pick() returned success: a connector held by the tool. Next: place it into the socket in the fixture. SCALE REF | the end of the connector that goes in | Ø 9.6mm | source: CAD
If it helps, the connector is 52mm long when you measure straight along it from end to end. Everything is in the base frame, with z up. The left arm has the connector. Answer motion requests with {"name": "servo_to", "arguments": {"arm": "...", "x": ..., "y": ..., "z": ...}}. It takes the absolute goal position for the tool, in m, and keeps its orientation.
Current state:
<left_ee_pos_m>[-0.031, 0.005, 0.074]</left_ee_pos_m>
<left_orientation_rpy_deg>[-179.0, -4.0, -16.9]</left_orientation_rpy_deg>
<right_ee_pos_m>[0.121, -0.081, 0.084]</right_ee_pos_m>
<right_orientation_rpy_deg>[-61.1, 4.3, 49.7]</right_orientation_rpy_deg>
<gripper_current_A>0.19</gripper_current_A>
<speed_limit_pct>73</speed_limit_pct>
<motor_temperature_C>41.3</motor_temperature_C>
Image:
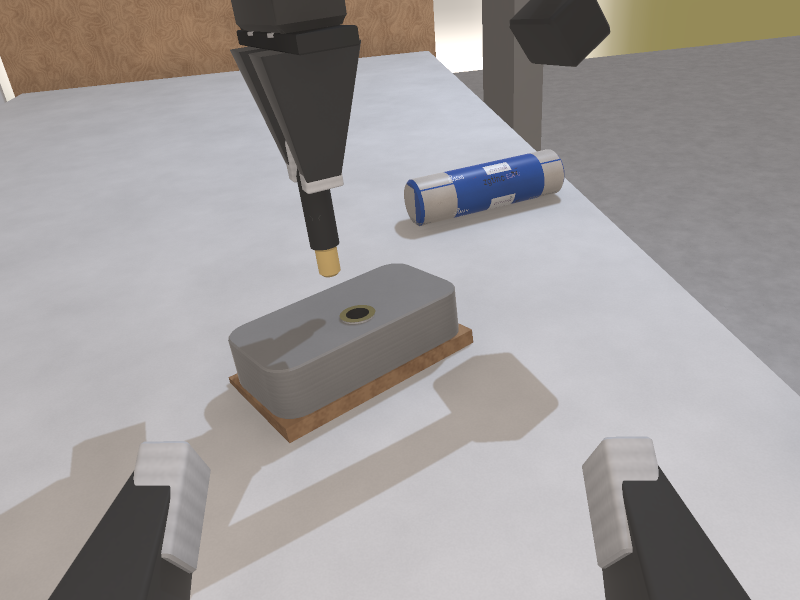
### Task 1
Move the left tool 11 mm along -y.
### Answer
{"name": "servo_to", "arguments": {"arm": "left", "x": -0.031, "y": -0.006, "z": 0.074}}
